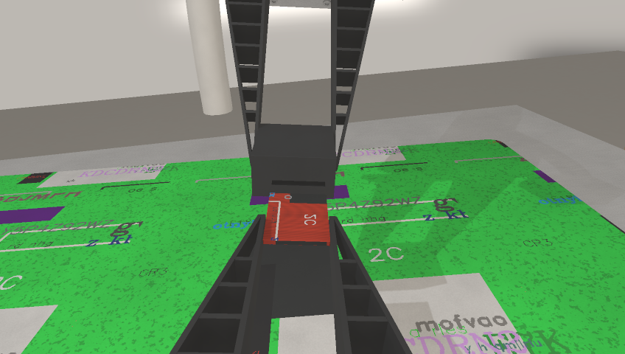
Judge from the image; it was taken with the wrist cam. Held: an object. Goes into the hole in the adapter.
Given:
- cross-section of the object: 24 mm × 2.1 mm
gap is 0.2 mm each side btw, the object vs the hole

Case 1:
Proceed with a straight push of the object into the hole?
Yes. It's lined up and straight, so slide it straight in.
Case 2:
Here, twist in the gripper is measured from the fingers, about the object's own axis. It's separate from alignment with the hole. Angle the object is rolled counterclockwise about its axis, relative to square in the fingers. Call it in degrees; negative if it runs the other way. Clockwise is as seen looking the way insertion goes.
0
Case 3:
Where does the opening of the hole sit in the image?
(298, 183)
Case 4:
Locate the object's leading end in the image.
(298, 195)
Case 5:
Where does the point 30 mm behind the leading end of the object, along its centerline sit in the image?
(296, 239)
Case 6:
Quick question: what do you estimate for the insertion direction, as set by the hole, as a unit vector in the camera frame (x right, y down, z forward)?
[-0.02, -0.49, 0.87]
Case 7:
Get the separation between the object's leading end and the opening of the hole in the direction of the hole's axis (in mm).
10 mm
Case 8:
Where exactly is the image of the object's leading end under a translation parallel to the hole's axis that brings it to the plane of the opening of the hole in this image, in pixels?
(298, 183)
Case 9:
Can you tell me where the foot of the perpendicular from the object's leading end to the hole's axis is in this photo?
(298, 195)
